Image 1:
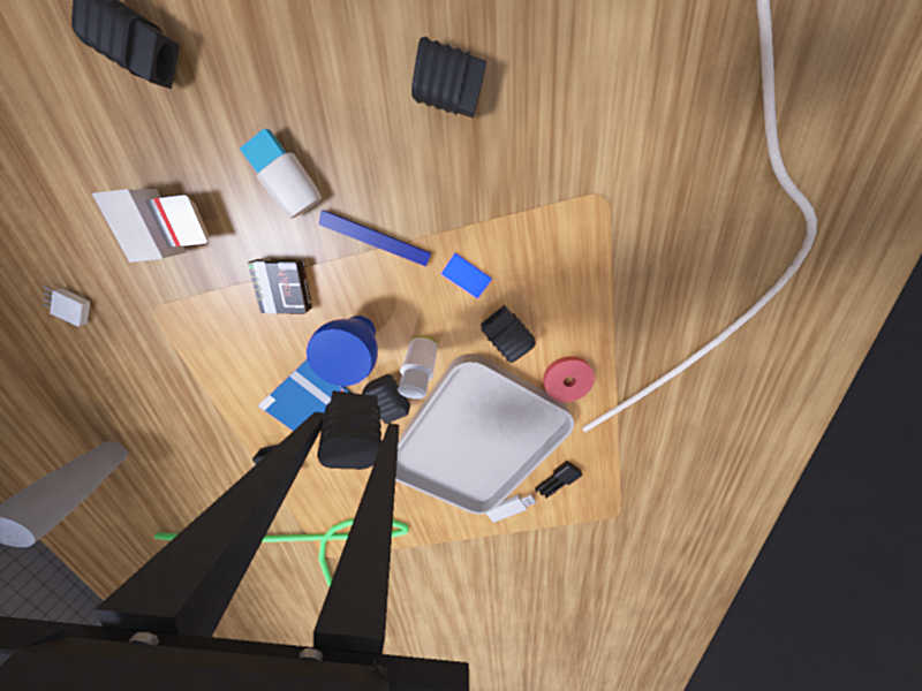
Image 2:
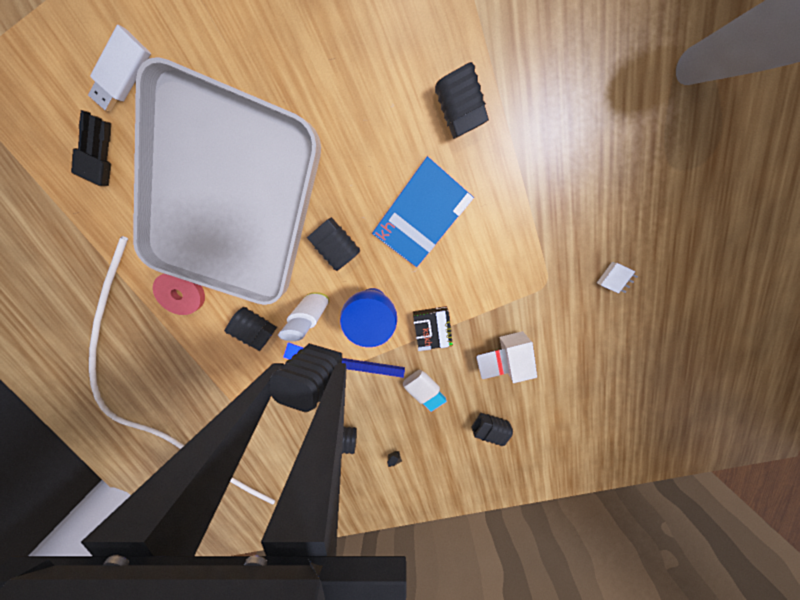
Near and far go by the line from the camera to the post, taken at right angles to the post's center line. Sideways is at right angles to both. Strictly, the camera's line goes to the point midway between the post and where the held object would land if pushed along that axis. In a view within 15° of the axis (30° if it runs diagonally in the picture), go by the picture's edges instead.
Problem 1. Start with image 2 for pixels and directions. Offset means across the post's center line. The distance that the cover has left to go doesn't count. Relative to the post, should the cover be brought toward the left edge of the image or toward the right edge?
It should be brought toward the left edge.
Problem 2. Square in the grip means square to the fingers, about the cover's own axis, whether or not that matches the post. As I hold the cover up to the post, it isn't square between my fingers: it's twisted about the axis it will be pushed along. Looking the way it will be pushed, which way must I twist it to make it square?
Counterclockwise
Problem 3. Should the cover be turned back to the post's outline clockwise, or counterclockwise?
counterclockwise
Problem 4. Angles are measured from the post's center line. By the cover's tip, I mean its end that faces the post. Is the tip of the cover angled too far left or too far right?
Too far right
